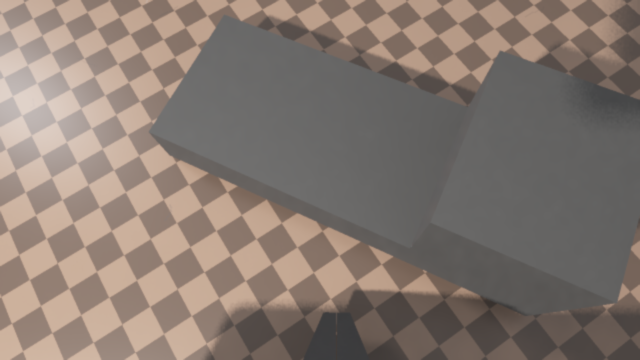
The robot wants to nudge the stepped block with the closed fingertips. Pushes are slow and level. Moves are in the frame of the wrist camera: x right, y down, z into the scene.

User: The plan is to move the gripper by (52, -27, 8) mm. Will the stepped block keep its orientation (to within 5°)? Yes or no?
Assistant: No

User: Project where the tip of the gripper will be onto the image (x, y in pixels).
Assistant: (519, 215)

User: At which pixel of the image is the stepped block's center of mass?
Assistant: (411, 164)

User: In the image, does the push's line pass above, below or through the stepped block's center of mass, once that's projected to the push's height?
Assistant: Below it
